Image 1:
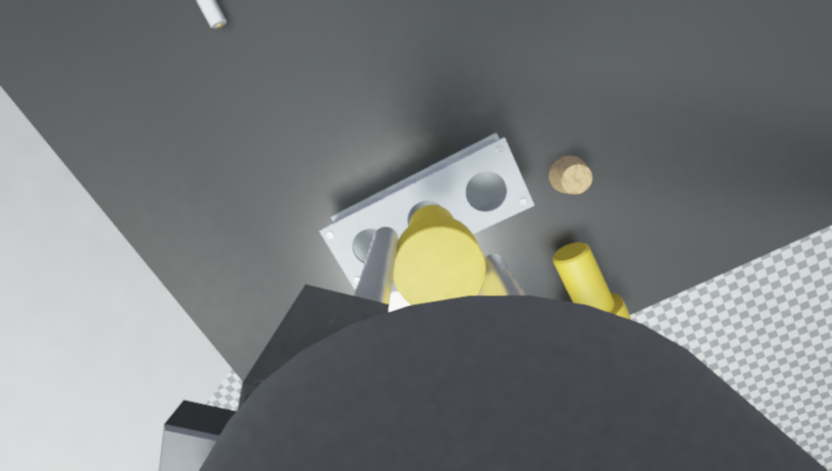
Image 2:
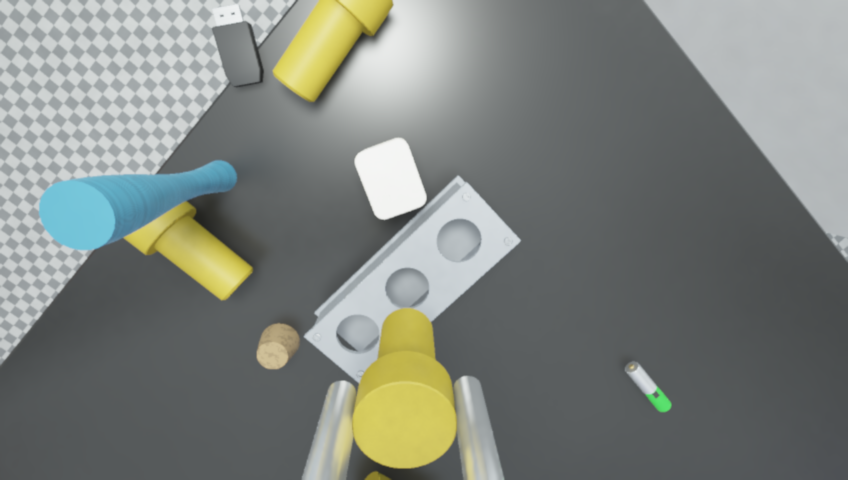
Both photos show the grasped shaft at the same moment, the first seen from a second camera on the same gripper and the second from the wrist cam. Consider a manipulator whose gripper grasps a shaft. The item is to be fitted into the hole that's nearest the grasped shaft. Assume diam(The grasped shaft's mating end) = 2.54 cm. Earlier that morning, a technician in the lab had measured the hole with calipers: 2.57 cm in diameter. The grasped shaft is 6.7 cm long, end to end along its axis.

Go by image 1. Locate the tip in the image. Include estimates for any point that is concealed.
(432, 226)
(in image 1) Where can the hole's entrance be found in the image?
(427, 220)
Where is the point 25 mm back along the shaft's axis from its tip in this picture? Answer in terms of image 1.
(434, 240)
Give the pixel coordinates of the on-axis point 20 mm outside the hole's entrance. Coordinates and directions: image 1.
(426, 229)
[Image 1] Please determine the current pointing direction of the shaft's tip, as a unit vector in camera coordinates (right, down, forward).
[0.00, -0.28, 0.96]
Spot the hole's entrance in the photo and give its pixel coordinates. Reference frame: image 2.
(407, 288)
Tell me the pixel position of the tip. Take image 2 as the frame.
(406, 329)
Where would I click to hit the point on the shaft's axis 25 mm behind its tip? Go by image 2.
(406, 358)
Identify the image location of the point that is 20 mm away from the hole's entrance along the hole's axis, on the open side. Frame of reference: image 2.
(408, 302)
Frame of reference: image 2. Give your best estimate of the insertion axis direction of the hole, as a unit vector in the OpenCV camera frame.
[-0.06, -0.26, 0.96]
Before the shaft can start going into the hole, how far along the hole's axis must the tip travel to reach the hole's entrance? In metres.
0.0363 m
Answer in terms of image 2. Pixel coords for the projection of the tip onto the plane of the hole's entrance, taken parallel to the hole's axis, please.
(405, 300)
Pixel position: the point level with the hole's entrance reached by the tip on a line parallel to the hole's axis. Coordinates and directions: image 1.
(432, 209)
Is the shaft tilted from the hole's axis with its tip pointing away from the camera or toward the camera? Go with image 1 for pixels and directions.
Away
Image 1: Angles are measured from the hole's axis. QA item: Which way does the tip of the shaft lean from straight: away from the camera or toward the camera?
The tip leans 2° away from the camera.
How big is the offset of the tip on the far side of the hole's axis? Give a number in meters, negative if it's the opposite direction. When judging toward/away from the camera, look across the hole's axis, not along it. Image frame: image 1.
-0.0069
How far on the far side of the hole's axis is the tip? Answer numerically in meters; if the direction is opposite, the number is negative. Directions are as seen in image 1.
-0.0069
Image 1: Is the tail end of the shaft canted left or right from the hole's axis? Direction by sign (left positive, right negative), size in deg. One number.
-2
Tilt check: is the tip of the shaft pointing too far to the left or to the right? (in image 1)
left
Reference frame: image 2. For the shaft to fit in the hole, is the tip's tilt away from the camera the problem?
No
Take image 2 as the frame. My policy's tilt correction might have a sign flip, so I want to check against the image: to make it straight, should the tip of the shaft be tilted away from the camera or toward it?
The tip should be tilted away from the camera.
